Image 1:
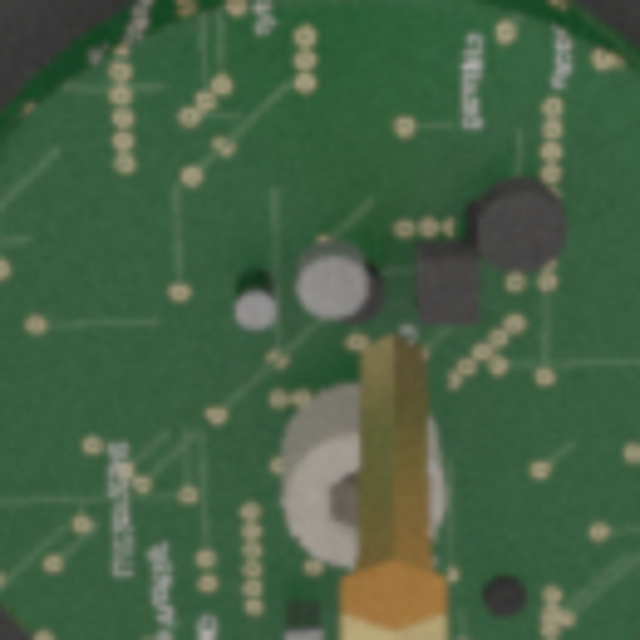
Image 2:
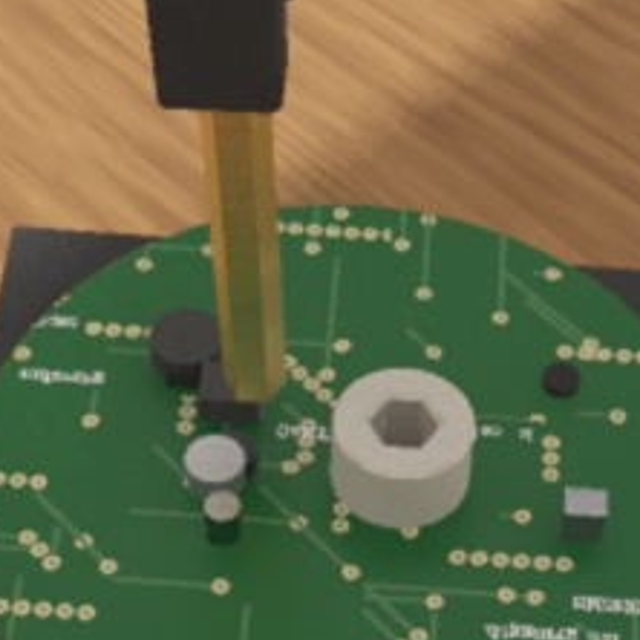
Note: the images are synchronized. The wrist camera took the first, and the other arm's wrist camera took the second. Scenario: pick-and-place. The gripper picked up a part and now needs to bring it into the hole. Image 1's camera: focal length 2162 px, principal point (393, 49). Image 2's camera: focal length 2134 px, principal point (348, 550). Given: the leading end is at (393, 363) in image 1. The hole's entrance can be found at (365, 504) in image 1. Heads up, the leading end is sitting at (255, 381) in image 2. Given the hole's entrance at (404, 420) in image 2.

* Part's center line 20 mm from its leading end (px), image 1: (393, 498)
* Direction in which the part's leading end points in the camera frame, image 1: [0.00, -0.35, 0.94]
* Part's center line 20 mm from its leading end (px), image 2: (245, 245)
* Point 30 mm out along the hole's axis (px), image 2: (423, 195)
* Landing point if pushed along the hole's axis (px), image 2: (255, 391)
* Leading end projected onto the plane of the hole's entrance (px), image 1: (392, 354)
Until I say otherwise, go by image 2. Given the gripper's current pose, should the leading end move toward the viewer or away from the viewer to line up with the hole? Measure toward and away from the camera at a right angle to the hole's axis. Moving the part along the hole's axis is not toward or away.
Toward
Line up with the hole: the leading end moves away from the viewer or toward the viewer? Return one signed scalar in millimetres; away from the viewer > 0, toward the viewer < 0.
-2.9
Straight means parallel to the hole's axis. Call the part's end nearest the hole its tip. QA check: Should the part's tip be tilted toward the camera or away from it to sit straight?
The tip should be tilted 4° toward the camera.
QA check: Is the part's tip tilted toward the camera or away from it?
The tip is tilted 4° away from the camera.
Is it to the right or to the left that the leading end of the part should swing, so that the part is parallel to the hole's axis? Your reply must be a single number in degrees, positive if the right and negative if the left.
-2
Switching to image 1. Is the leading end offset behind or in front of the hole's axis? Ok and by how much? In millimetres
14.3 mm in front
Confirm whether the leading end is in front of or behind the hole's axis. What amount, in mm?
14.3 mm in front
